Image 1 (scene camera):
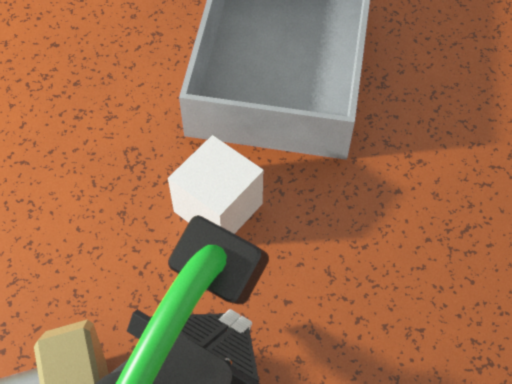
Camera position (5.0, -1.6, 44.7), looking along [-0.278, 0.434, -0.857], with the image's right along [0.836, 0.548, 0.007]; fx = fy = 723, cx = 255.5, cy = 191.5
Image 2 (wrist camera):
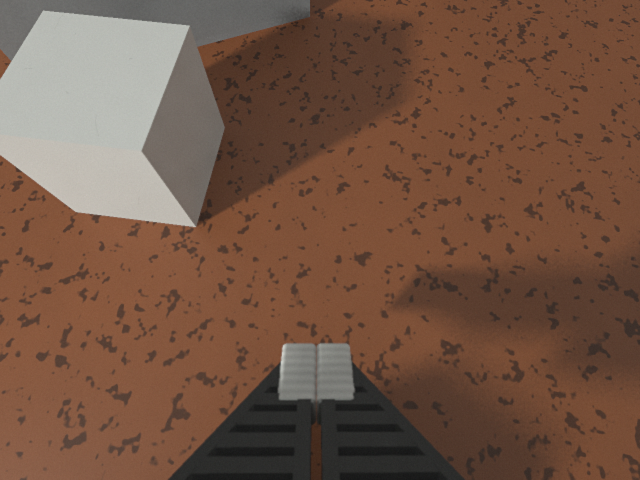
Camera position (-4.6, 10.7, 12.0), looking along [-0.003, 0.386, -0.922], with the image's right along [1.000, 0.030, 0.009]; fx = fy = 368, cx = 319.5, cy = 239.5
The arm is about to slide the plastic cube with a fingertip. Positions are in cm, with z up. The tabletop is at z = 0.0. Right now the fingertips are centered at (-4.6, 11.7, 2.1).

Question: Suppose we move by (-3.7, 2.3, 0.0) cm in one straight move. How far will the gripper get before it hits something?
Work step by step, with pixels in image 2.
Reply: Path of the gripper's tip: (316, 355) to (187, 264)
Height above the table: 2.1 cm to 2.1 cm
Nothing is in the way.
Answer: All the way

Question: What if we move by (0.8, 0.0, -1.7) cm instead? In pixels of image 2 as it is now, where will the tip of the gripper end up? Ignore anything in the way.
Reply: (343, 361)

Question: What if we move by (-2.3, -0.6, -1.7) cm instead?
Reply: (236, 380)

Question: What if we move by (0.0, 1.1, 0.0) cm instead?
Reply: (317, 313)

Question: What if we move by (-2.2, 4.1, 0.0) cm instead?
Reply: (247, 210)
